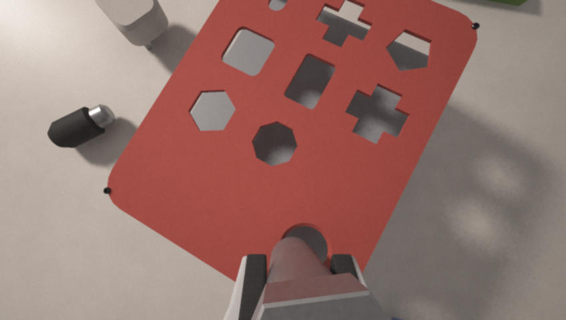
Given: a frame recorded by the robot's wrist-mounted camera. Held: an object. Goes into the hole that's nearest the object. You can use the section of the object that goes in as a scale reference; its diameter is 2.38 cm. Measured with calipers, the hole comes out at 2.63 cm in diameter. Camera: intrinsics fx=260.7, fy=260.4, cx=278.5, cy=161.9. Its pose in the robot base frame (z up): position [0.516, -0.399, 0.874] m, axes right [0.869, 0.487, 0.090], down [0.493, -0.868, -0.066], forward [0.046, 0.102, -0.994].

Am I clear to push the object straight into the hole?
No. Tilt the object's back end 4° to the left, pivoting on its tip. Move the object 7 mm to the right and 4 mm toward the top of the picture. Then push it straight in.
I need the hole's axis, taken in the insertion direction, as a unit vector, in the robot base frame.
[0.18, 0.00, -0.98]
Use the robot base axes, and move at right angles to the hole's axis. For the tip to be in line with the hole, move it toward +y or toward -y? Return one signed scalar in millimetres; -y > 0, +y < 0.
-7
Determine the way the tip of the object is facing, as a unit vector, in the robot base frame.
[0.13, -0.05, -0.99]
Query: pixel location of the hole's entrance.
[305, 249]
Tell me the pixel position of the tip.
[292, 258]
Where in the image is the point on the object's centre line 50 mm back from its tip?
[298, 283]
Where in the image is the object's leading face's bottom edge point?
[292, 277]
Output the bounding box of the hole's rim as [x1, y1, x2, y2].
[282, 226, 328, 273]
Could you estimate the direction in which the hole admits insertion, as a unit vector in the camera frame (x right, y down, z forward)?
[0.07, 0.16, 0.99]
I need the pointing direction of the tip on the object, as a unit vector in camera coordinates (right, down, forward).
[0.00, 0.18, 0.98]
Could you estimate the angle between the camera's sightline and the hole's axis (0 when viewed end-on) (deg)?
10°
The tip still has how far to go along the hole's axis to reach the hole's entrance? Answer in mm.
Hard to tell when looking along the axis: probably 0 to 14 mm. A side view would settle it.
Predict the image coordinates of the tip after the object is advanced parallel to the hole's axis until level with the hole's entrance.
[292, 257]
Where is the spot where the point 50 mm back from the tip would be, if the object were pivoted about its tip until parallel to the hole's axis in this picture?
[289, 286]
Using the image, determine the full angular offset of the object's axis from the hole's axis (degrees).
4°
